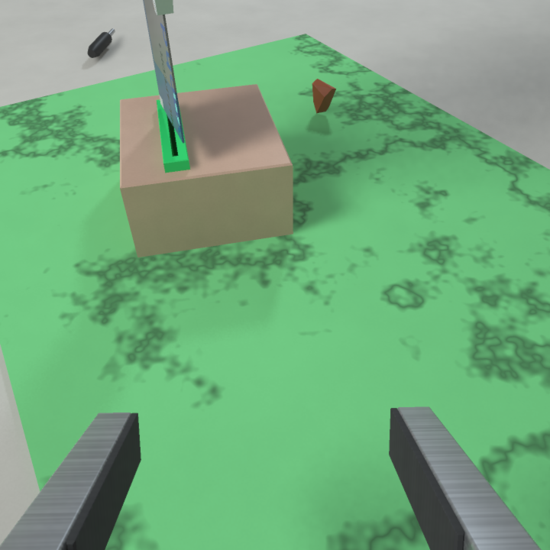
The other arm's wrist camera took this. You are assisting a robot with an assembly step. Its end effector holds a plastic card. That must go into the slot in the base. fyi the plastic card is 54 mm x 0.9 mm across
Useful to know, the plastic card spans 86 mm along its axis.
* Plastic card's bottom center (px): (171, 122)
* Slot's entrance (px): (171, 126)
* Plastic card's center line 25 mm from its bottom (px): (162, 67)
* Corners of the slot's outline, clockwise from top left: (164, 102), (170, 101), (178, 155), (172, 156)
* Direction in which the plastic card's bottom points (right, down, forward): [0.05, 0.80, 0.60]
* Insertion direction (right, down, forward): [0.03, 0.73, 0.68]
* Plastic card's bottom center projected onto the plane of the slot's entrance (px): (173, 130)
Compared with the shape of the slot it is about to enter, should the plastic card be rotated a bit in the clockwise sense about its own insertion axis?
Yes
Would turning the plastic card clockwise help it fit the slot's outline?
Yes.
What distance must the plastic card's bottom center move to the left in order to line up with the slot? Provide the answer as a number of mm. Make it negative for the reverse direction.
1
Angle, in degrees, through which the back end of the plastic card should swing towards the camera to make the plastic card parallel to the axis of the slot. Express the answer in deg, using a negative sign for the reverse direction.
6
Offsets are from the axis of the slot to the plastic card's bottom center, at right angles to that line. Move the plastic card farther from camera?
Yes
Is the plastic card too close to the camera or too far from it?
Too close
